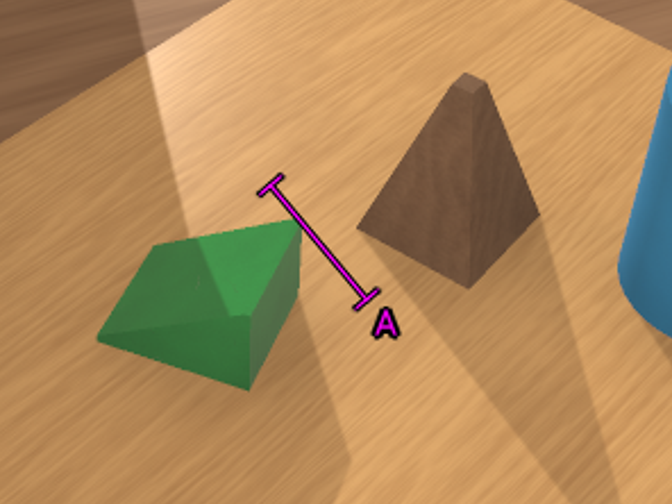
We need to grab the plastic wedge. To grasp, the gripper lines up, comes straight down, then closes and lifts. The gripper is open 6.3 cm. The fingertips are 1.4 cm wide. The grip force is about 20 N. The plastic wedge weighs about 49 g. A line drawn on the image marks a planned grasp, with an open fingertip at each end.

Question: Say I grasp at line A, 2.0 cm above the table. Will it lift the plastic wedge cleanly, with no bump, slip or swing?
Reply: No.
